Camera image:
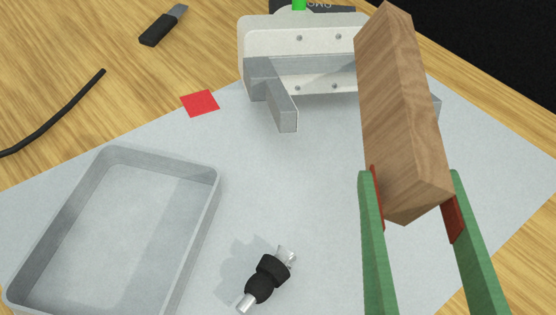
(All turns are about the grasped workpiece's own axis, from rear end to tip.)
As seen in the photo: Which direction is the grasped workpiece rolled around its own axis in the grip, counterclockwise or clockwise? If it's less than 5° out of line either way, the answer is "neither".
Clockwise
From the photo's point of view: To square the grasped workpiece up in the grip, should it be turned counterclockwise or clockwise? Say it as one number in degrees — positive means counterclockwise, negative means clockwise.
29
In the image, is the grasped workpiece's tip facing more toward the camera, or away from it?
Away
